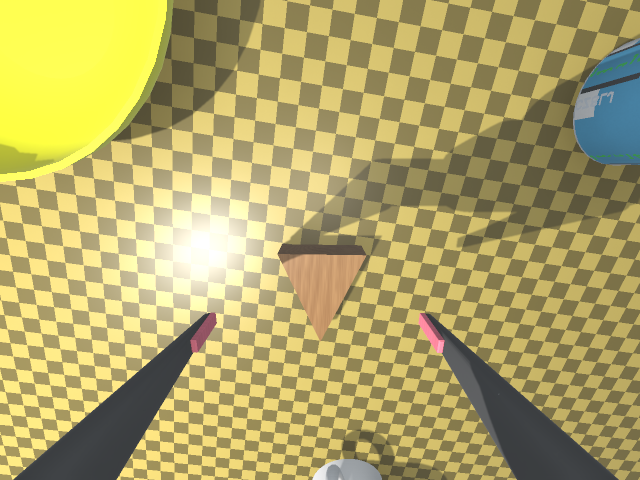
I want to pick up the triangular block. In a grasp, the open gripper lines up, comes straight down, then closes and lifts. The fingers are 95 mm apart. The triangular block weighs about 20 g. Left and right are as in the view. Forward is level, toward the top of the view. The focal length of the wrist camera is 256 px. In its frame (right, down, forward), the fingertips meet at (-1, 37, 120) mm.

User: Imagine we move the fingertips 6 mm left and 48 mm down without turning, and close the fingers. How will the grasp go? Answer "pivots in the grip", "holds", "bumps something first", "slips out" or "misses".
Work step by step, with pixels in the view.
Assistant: Open fingertips: (235, 275) and (381, 275)
Their height above the table: 12 mm
Way in: clear.
The fingers overlap it by 9 mm from their tips.
Width at the pads: 40 mm
Once gripped, the pads press on it about 25° from head-on.
Weight: about 20 g
Center of mass: (321, 278), 3 mm horizontally from the middle of where it's gripped
The pads can hold that.
Answer: holds

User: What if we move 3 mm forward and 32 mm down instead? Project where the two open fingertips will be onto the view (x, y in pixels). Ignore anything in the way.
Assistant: (237, 282) and (399, 283)

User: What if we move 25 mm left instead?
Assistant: (163, 317) and (365, 318)

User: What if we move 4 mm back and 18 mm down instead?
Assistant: (229, 305) and (405, 305)

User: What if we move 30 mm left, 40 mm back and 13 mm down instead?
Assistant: (180, 366) and (349, 366)

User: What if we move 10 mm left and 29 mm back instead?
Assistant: (203, 369) and (392, 369)

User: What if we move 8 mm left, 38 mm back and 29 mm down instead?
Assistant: (227, 345) and (381, 345)

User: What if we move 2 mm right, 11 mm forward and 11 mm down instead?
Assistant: (225, 285) and (416, 285)

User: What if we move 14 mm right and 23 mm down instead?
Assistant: (257, 294) and (428, 294)
